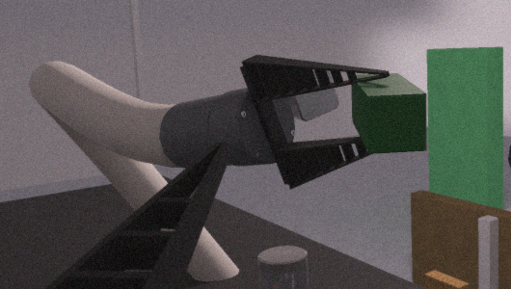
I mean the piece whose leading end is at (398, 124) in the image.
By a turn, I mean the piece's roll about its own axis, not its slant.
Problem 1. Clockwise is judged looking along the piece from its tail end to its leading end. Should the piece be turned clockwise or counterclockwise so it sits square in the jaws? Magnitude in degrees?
Clockwise, 16.7 degrees
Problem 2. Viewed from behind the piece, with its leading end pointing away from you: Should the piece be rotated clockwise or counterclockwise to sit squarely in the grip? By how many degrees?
Clockwise, 16.7 degrees
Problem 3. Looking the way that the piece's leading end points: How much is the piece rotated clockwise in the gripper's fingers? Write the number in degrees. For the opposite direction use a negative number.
-16.7
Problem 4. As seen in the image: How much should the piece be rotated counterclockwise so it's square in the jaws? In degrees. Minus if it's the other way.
16.7
